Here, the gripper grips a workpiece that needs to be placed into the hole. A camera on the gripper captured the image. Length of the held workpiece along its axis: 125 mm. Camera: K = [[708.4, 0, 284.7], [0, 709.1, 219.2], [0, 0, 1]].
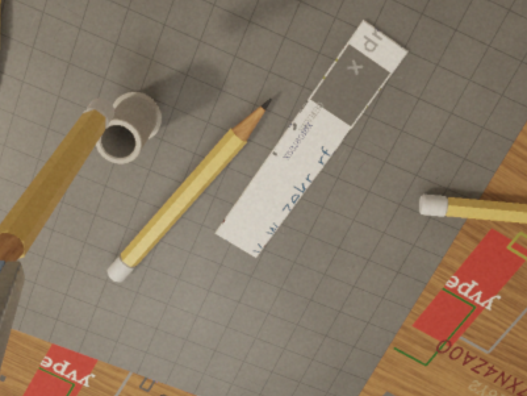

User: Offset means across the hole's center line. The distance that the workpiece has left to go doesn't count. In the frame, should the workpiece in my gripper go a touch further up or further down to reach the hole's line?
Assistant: down
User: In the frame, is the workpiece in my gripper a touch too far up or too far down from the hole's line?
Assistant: up
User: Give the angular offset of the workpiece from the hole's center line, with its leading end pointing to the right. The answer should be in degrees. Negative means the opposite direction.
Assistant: 1
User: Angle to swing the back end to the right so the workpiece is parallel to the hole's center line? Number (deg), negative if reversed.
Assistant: 1
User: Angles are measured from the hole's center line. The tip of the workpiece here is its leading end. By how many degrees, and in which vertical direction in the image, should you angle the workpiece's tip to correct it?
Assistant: 5° down
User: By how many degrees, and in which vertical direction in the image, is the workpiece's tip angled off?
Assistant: 5° up
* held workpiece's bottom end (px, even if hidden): (102, 109)
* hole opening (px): (118, 142)
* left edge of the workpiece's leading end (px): (92, 109)
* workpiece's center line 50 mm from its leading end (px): (64, 163)
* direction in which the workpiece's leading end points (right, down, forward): [0.03, -0.50, 0.87]
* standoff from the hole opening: 15.9 mm
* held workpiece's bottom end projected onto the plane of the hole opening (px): (112, 98)
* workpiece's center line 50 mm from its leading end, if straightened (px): (64, 151)
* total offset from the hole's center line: 18.9 mm
